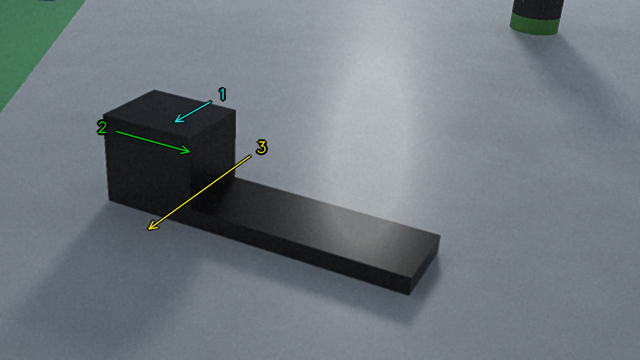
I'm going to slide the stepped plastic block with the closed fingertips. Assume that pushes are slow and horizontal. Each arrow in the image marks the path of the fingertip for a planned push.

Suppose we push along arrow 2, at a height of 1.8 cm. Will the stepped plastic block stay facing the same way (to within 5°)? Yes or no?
No
